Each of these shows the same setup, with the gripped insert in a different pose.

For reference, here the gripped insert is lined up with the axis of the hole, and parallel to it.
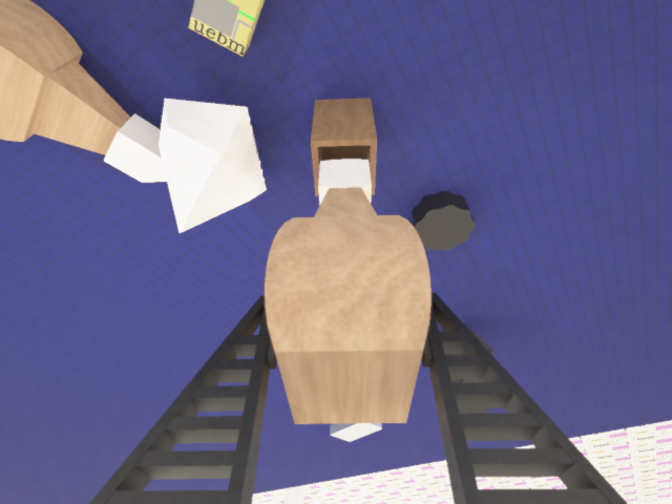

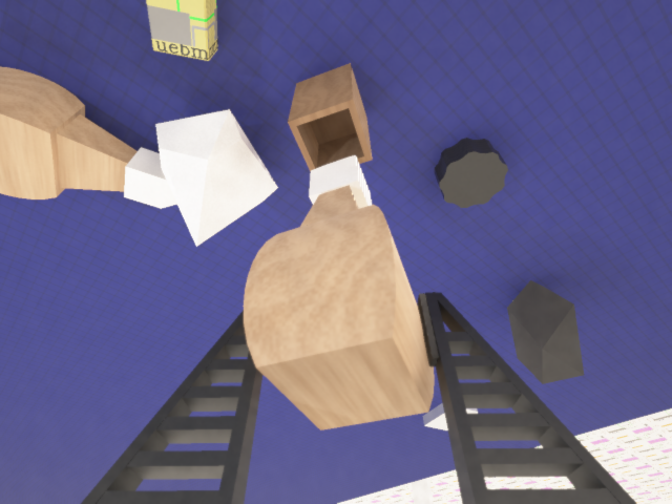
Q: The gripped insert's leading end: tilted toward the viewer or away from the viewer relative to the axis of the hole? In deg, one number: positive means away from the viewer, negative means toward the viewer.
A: 0.5
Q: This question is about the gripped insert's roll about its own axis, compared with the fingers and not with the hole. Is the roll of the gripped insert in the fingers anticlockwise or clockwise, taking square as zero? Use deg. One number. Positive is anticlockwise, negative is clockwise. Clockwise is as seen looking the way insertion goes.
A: 18.7
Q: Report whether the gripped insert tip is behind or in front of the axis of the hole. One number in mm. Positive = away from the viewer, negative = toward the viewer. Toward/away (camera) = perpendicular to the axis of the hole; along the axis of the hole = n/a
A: 12.4
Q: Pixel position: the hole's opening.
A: (331, 141)

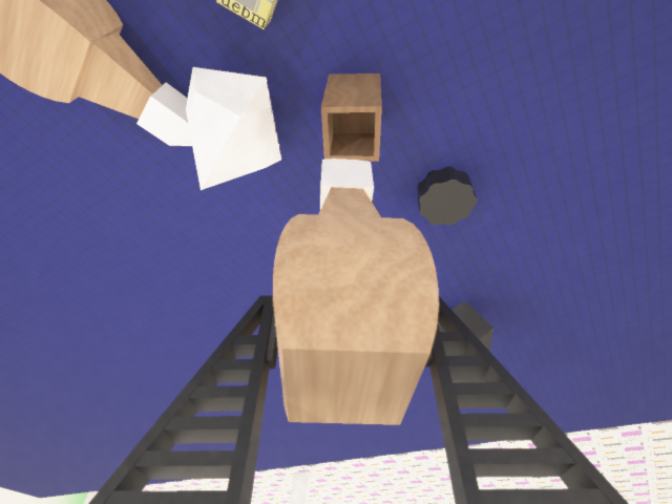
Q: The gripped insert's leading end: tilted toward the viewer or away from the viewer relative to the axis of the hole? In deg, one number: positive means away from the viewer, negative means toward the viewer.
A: 0.4
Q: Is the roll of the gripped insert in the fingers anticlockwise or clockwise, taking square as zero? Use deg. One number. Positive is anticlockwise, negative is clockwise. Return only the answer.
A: -5.0
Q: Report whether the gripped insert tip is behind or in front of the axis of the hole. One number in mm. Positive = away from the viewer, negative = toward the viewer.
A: 3.7
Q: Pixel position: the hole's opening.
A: (351, 135)

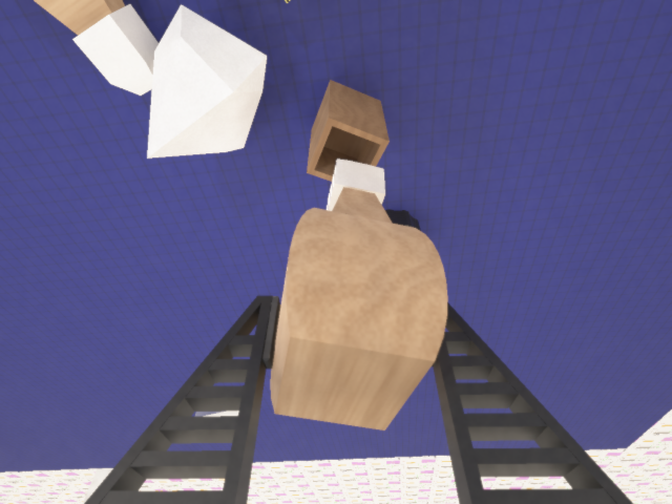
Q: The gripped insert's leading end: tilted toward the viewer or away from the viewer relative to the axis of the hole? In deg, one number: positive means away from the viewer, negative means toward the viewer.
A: 1.4
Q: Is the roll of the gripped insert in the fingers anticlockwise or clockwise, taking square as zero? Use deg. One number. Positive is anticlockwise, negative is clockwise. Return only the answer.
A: -13.4
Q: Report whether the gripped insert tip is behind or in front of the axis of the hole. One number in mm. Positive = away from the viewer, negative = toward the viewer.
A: 5.5
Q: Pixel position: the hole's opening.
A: (346, 157)

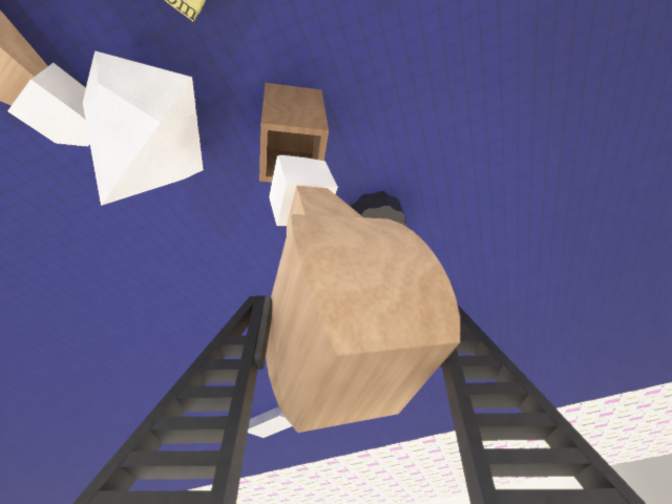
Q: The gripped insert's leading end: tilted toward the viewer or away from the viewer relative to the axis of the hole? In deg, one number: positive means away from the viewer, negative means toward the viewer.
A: -0.9
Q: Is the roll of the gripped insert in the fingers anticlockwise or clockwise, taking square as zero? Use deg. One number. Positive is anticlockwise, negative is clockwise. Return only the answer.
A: -18.9
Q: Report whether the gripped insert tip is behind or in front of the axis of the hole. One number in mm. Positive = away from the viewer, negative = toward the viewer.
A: 2.0
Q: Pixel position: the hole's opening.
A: (292, 156)

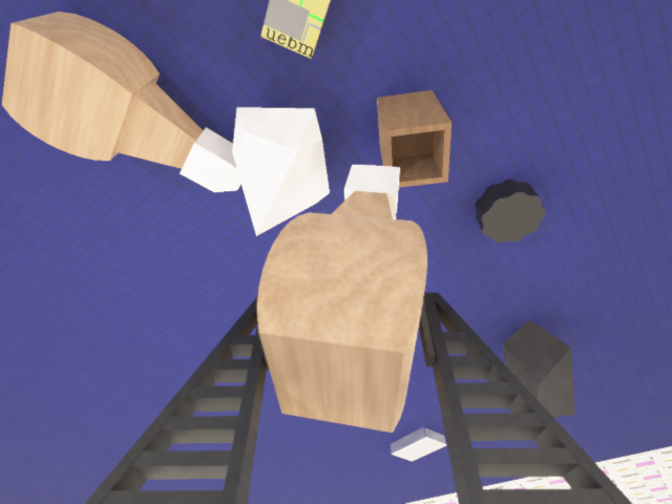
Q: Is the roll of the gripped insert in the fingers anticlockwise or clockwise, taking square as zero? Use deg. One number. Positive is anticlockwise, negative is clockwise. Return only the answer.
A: 0.1
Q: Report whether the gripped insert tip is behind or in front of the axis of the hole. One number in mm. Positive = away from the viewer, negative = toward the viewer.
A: 1.0
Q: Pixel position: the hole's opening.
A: (417, 157)
